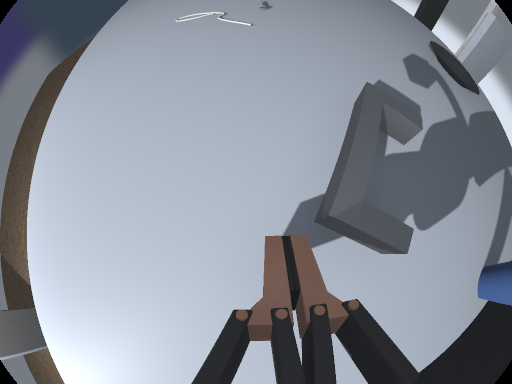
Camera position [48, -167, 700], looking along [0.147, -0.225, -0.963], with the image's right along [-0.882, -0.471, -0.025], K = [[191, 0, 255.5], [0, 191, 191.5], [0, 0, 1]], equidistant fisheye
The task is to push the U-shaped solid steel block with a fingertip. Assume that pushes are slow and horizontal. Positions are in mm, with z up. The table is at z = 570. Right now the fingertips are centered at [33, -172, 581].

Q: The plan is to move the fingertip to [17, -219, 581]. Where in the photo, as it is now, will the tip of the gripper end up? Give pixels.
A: [336, 195]

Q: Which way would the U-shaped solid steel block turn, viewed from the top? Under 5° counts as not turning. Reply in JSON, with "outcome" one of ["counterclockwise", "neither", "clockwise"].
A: {"outcome": "neither"}

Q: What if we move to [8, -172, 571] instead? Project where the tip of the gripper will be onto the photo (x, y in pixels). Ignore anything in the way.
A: [316, 263]

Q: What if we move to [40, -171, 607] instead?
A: [278, 243]
